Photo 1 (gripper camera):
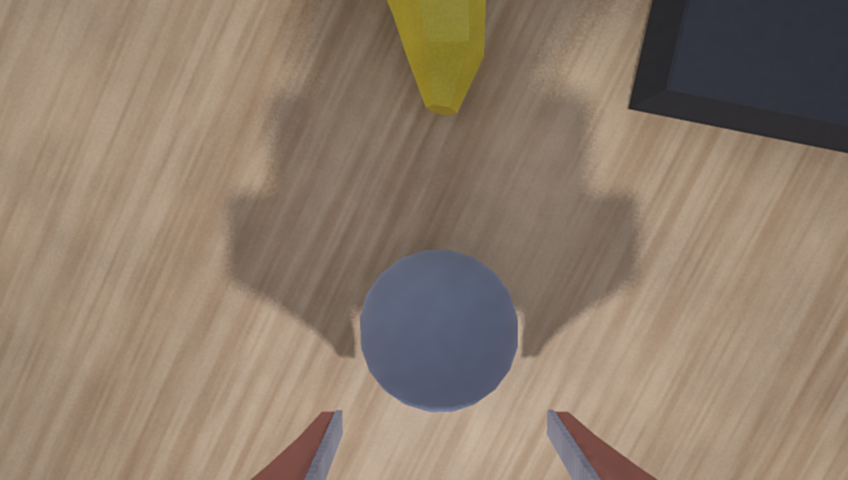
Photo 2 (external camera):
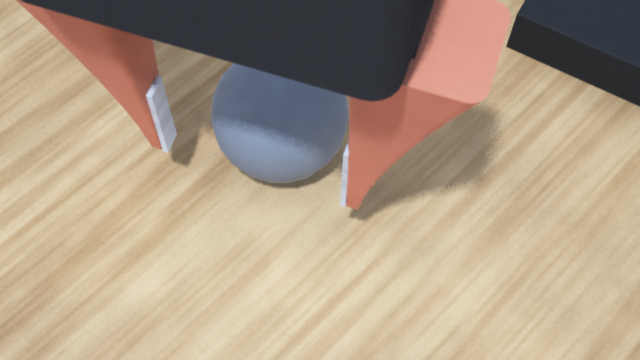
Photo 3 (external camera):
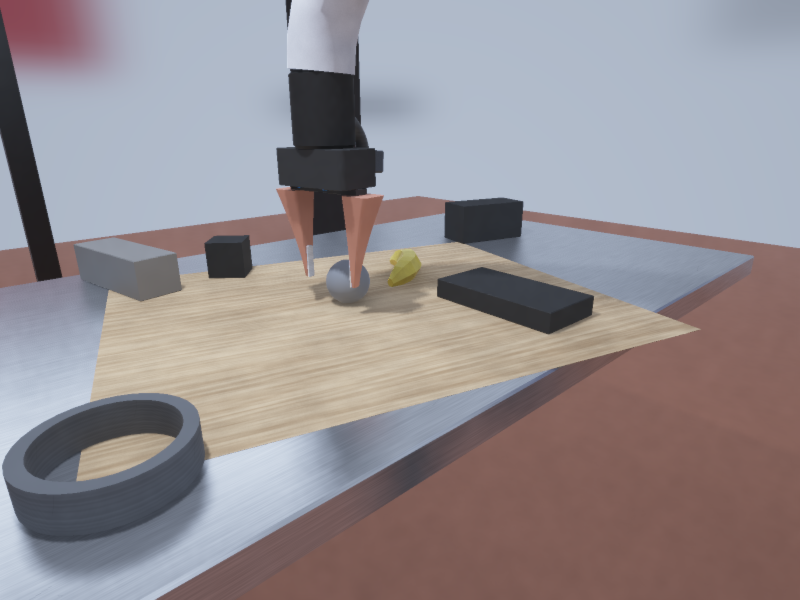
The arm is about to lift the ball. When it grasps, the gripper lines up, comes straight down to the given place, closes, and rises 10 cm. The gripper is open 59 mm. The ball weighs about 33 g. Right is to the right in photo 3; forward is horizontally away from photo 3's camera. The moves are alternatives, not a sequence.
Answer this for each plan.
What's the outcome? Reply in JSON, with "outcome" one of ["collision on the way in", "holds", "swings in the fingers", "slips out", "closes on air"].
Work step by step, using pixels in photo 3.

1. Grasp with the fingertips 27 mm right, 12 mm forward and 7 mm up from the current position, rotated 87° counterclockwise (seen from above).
Open fingertips: (337, 277) and (377, 265)
Their height above the table: 37 mm
Way in: clear.
The fingers overlap it by 7 mm from their tips.
They meet a corner or a slope.
That's too steep for friction to hold.
Answer: {"outcome": "slips out"}

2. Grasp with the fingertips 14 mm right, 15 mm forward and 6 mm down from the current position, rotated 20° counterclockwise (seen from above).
Open fingertips: (322, 280) and (372, 285)
Their height above the table: 24 mm
Way in: clear.
The fingers overlap it by 23 mm from their tips.
Width at the pads: 46 mm
Once gripped, the pads press on it about 5° from head-on.
Weight: about 33 g
Center of mass: (348, 281), 7 mm horizontally from the middle of where it's gripped
The pads can hold that.
Answer: {"outcome": "holds"}

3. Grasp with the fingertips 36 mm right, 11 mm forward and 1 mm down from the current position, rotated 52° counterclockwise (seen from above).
Open fingertips: (338, 281) and (394, 277)
Their height above the table: 29 mm
Way in: a finger hits the ball at (337, 270).
Answer: {"outcome": "collision on the way in"}
